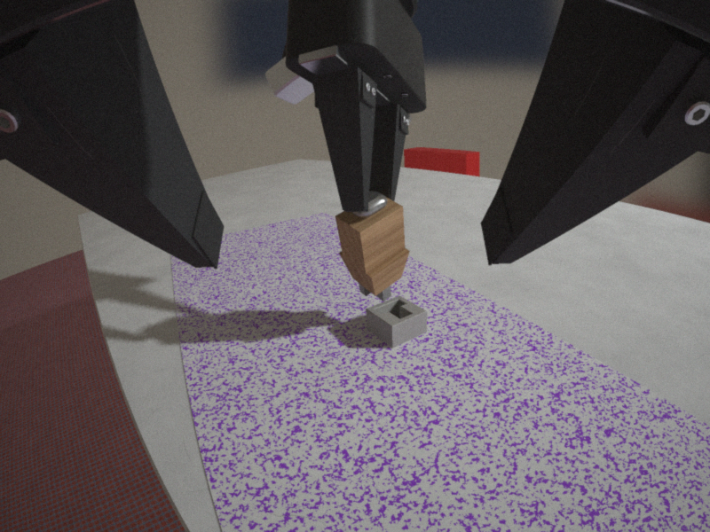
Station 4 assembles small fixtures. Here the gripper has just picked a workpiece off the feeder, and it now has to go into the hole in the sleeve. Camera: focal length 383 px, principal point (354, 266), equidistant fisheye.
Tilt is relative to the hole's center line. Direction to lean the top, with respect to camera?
Away from the camera.

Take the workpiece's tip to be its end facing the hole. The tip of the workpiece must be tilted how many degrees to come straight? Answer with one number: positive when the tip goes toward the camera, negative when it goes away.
+20°

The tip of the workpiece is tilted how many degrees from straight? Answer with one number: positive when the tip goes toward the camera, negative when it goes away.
-20°

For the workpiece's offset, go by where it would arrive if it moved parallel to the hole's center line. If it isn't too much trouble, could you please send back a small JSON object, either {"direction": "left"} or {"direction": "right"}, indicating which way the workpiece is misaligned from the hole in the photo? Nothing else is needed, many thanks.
{"direction": "left"}

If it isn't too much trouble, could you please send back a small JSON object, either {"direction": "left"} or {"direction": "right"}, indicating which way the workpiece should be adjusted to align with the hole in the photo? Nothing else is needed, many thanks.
{"direction": "right"}

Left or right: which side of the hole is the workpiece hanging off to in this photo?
left

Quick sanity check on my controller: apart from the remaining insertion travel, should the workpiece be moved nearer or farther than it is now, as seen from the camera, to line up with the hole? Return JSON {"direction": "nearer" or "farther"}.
{"direction": "nearer"}

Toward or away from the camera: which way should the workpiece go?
Toward the camera

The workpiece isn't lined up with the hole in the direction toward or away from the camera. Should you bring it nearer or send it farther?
Nearer

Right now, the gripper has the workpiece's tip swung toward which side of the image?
Right

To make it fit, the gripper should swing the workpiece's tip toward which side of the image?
Left
